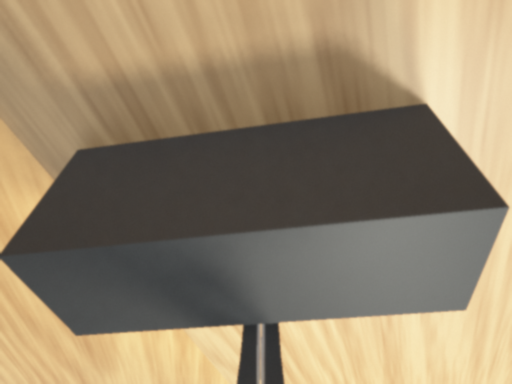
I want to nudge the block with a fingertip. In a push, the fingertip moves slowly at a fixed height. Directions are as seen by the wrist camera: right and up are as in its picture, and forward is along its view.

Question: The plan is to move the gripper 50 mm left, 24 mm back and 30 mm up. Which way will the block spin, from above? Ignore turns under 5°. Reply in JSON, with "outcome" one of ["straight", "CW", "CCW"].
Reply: {"outcome": "CW"}

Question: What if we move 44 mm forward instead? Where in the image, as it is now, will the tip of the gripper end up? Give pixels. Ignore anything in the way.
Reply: (259, 285)
